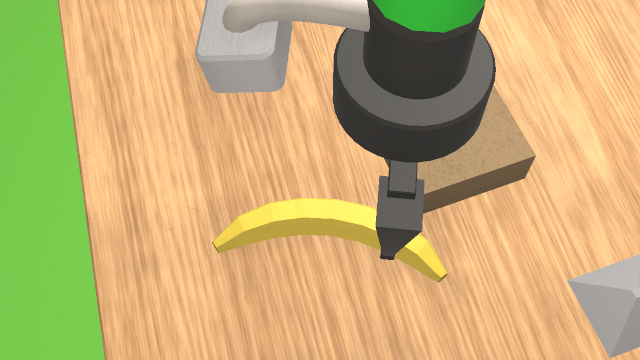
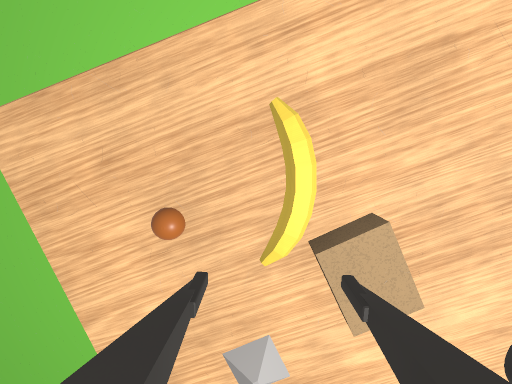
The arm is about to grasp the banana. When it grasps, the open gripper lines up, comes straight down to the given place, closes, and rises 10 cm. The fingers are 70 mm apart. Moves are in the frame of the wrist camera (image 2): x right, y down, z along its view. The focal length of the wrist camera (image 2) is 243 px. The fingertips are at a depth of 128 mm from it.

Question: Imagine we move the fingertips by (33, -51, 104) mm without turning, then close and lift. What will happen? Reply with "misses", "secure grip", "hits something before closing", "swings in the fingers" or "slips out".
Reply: secure grip
